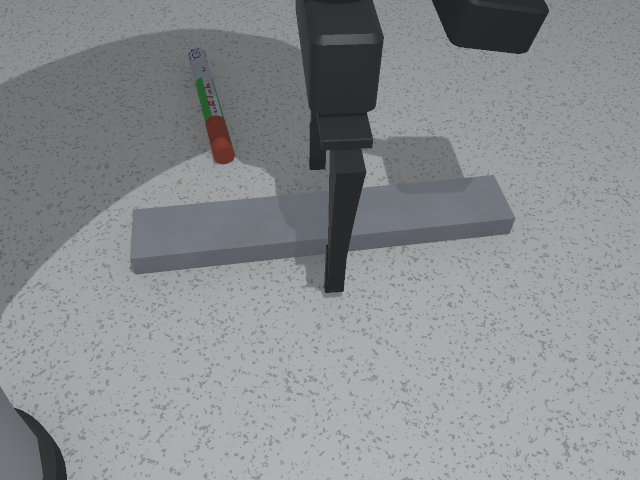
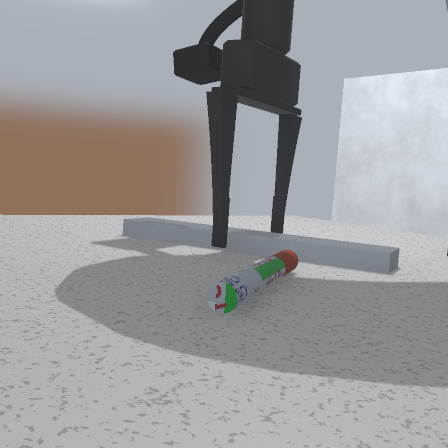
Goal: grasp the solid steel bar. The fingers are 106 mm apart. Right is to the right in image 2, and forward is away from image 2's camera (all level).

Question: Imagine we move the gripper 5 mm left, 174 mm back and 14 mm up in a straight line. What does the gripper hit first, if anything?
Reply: The solid steel bar
